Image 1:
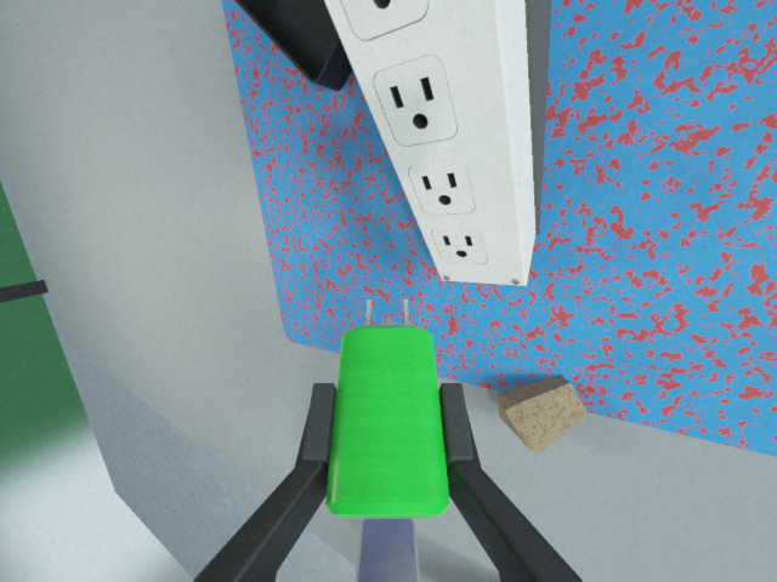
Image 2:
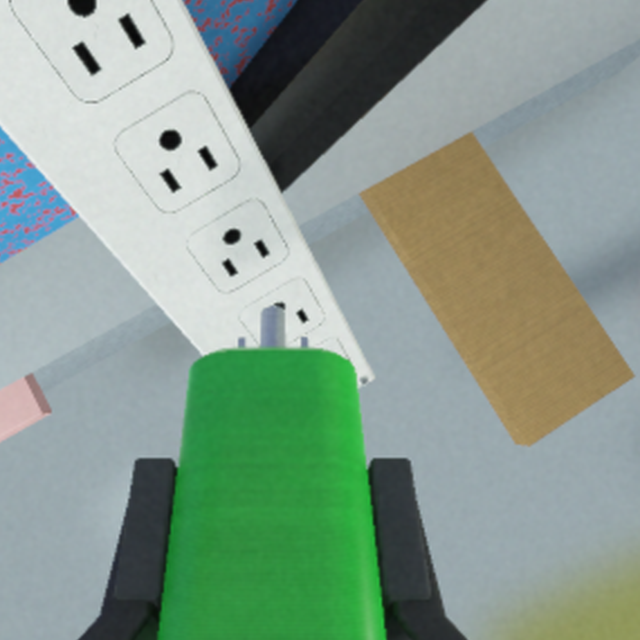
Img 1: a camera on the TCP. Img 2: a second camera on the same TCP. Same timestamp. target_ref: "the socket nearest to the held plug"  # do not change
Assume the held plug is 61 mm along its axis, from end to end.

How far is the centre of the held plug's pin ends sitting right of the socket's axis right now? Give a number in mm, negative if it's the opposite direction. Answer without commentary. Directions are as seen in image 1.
-2.1
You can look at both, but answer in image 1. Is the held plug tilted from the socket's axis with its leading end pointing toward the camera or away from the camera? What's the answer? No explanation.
away
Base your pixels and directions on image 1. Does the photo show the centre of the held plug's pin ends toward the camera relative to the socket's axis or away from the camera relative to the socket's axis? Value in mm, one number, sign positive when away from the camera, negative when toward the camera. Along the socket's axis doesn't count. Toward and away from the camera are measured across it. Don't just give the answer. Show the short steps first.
Image 1: leading end at (387, 311), socket at (441, 190)
Image 2: leading end at (273, 330), socket at (180, 156)
Let g be the gap along the axis, d the offset away from image 1's camera, and s the offset to the right in image 1
s ≈ -2.1 mm
In image 1 it looks 46.1 mm out along the axis: 0.68 g + 0.74 d + 0.01 s = 46.1
In image 2 it looks 38.3 mm out along the axis: 0.49 g - 0.77 d - 0.4 s = 38.3
Solving: g = 71.4 mm, d = -3.2 mm
=> -3.2
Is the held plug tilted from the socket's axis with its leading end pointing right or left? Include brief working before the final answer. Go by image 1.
Leading end at (387, 311)
50 mm back along its center line: (387, 464)
If it were straight, that would be at (328, 454)
The difference has a component of 56.6 px right
At about 3.54 px/mm, that's 56.6 / 3.54 = 16.0 mm
Its rear end leans asin(16.0 / 50) = 19° that way, so its leading end points left
=> left
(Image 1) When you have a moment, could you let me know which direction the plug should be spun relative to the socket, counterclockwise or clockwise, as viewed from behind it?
Counterclockwise
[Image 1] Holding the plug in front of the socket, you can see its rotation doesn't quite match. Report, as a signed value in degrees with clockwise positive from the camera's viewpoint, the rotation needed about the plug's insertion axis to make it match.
-22 degrees
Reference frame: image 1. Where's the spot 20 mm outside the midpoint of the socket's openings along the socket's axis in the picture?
(430, 220)
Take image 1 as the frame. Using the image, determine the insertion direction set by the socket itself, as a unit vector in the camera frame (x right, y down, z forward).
[0.35, -0.81, 0.47]
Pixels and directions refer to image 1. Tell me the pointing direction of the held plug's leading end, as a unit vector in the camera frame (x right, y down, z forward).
[0.00, -0.79, 0.61]
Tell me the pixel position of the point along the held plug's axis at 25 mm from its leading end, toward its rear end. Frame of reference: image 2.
(272, 445)
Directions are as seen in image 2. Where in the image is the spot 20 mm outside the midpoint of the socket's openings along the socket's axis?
(198, 191)
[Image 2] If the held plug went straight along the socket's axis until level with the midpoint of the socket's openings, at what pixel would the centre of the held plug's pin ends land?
(187, 165)
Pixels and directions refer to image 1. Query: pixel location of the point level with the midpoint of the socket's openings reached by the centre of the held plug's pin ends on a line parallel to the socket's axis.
(439, 184)
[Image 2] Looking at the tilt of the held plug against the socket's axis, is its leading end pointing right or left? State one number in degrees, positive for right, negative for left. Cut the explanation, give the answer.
22
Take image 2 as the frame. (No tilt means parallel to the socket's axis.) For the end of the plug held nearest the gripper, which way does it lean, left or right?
left
